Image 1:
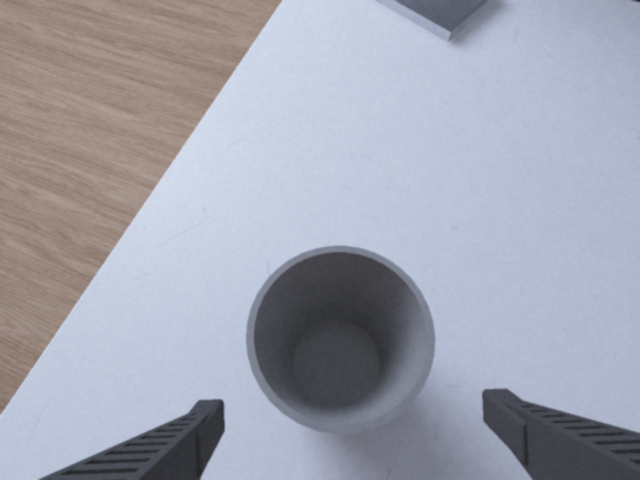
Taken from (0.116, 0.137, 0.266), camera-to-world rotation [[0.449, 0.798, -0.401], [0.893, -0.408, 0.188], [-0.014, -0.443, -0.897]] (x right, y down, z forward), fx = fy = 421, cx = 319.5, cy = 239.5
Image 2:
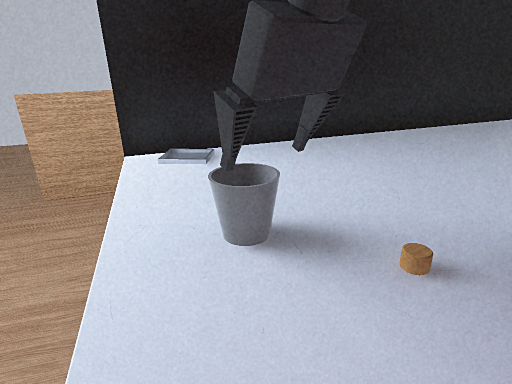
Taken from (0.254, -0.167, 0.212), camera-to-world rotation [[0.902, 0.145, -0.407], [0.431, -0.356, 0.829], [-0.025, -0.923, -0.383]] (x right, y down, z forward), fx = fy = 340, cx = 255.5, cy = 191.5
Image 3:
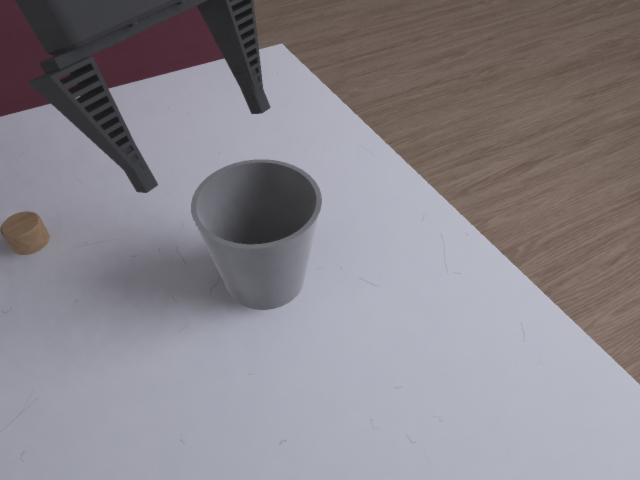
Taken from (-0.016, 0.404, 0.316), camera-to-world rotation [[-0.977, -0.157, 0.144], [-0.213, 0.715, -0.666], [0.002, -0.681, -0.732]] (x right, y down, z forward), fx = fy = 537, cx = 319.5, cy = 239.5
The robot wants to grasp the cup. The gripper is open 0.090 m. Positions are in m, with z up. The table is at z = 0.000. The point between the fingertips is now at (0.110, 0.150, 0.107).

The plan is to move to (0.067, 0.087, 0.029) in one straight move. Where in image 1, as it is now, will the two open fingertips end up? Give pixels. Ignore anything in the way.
(115, 404) and (285, 398)

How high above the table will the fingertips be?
0.029 m

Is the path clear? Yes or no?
No

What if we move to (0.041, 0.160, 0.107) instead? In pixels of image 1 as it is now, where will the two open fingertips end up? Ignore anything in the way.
(186, 244) and (400, 236)

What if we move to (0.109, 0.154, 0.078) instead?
(247, 413) and (464, 405)

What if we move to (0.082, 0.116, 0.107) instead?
(107, 386) and (357, 377)

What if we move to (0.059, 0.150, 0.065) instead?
(205, 319) and (389, 312)

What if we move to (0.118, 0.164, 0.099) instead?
(271, 419) and (517, 410)

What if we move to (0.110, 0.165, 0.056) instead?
(278, 407) and (472, 400)

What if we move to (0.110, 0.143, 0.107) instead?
(204, 426) and (464, 416)

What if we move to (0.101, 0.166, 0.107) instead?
(256, 370) and (502, 360)
